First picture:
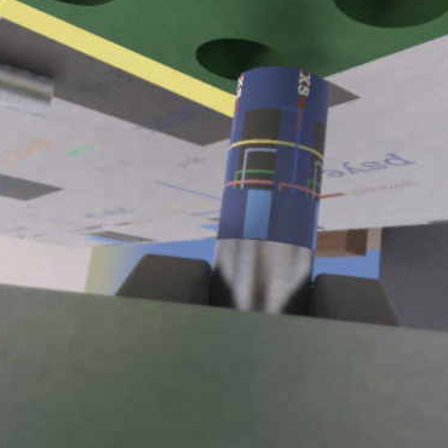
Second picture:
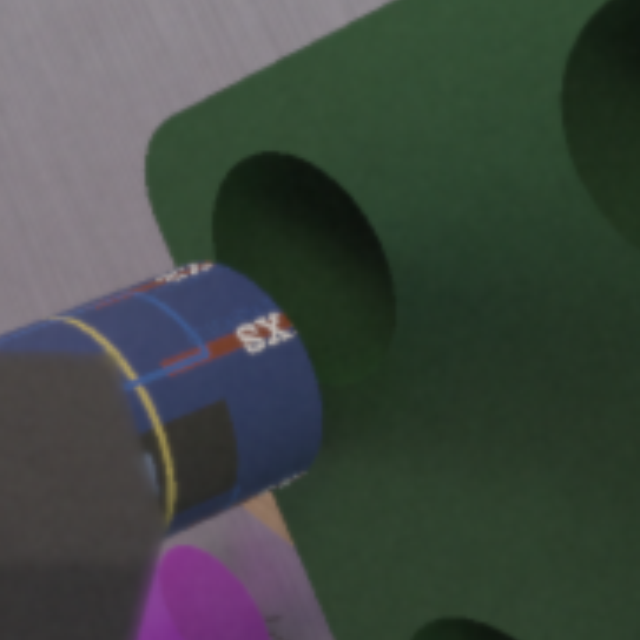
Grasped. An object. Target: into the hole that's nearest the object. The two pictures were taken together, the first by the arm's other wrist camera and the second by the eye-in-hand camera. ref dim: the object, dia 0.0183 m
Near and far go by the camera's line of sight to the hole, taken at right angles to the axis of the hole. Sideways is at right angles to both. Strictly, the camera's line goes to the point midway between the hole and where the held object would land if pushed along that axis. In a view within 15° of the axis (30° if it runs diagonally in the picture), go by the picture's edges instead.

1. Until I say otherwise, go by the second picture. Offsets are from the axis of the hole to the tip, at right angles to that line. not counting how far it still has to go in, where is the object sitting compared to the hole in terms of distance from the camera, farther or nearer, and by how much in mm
farther, 6.9 mm
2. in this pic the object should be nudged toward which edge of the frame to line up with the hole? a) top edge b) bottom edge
a
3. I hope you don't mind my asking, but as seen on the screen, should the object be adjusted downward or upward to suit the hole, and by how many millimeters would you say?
Upward, 5.6 mm
